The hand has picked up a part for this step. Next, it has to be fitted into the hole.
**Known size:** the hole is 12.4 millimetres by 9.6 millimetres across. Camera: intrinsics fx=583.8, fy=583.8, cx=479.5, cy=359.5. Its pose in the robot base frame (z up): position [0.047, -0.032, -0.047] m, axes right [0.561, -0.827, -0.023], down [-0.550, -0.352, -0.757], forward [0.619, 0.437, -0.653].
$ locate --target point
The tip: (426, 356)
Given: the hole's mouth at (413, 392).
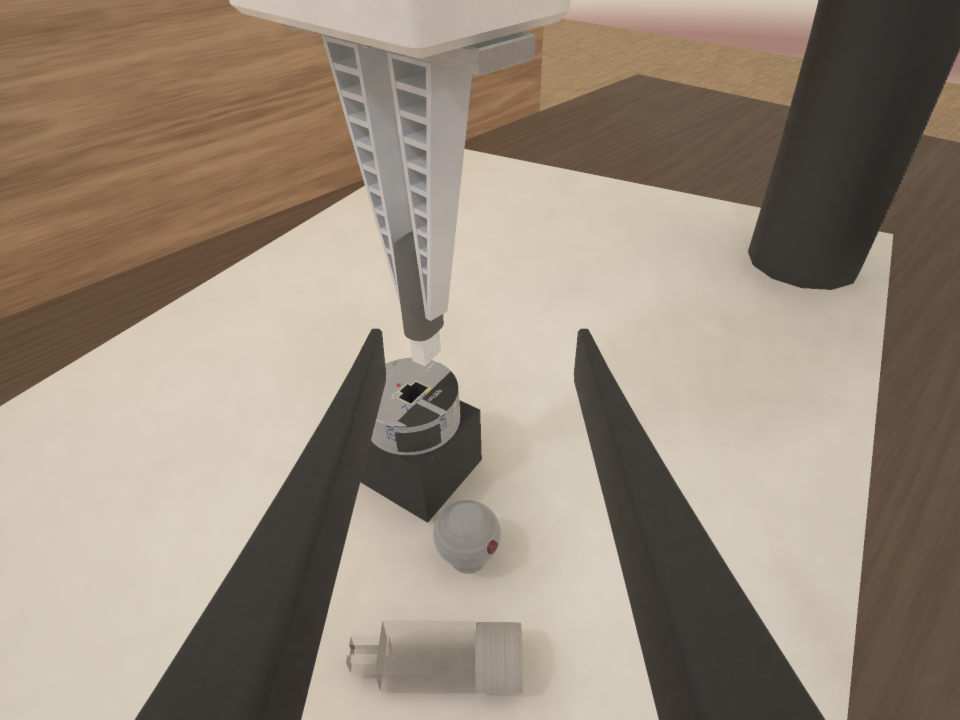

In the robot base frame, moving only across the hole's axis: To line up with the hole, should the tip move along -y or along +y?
+y
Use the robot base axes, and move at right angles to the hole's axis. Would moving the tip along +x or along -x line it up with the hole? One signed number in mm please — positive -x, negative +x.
6.3
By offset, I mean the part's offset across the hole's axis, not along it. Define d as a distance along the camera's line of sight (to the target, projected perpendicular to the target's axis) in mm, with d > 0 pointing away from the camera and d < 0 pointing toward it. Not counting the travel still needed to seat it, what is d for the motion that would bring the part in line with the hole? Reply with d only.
-1.3
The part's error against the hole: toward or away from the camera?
Away
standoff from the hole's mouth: 18.9 mm
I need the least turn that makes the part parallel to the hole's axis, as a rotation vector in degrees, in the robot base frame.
[0, 0, 0]
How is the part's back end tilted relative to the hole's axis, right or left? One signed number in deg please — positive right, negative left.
0
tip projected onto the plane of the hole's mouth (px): (430, 388)
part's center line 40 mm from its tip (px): (418, 277)
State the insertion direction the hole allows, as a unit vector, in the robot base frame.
[0.00, 0.00, -1.00]
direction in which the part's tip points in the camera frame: [0.02, 0.75, 0.66]
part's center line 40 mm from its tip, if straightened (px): (418, 276)
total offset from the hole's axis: 7.8 mm
